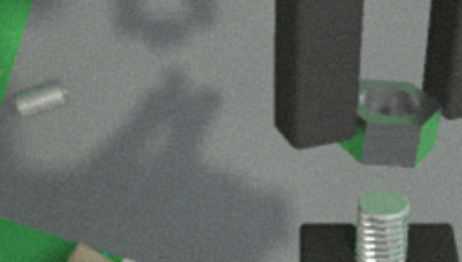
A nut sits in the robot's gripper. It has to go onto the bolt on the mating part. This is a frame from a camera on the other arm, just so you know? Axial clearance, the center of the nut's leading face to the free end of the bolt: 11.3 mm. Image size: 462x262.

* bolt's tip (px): (383, 202)
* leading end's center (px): (383, 144)
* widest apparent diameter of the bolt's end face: 51 px
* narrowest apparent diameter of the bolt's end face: 27 px
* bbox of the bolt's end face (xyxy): [358, 189, 409, 216]
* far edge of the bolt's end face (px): (384, 189)
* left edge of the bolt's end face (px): (358, 201)
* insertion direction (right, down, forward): [0.00, 0.84, 0.55]
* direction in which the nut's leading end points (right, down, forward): [-0.10, 0.82, 0.56]
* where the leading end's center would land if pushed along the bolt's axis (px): (379, 211)

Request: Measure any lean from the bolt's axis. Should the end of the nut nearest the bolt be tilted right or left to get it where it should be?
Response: right

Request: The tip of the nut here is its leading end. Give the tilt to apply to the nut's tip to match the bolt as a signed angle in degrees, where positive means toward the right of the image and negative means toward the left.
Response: +6°

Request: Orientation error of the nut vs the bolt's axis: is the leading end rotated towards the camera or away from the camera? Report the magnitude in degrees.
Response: away, 1 deg

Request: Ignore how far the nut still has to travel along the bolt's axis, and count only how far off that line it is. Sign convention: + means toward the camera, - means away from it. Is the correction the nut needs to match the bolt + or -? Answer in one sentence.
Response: The correction is -.

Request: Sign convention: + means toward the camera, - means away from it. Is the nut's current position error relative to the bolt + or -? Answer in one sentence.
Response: The error is +.

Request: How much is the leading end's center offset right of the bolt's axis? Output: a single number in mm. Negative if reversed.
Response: -0.5
